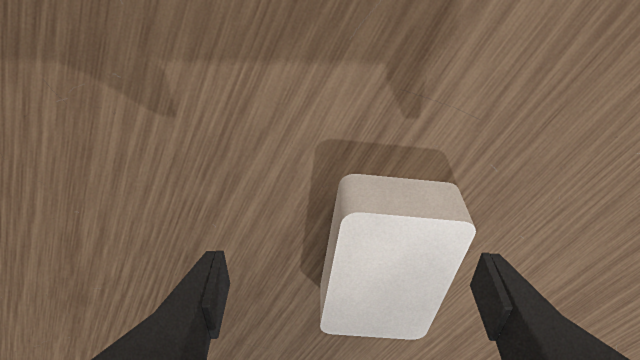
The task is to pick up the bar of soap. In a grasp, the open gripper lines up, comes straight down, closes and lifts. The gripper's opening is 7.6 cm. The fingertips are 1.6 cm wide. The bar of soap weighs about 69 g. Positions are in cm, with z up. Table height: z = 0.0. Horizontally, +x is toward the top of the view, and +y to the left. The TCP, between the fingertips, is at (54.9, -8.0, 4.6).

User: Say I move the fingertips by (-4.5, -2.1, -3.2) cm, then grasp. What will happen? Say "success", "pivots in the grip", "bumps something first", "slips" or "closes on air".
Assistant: success

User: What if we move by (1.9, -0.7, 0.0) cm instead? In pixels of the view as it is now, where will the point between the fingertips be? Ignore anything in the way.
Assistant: (380, 222)

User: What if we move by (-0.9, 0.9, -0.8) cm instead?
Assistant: (320, 267)

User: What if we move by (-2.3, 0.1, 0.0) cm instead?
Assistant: (345, 312)

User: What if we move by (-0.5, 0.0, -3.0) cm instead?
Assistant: (345, 213)

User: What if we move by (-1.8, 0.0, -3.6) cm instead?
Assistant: (343, 227)

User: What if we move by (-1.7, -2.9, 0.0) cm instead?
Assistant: (434, 302)

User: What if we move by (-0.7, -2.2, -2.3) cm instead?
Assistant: (407, 229)

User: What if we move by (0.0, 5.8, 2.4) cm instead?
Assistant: (135, 339)
